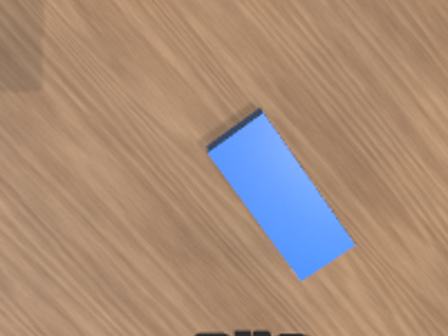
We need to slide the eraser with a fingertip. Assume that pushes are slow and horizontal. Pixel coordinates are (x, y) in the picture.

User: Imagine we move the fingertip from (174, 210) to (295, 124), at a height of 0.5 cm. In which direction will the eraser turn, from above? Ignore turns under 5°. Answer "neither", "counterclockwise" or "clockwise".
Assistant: clockwise

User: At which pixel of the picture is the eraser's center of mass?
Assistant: (280, 195)

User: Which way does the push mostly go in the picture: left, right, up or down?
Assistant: right
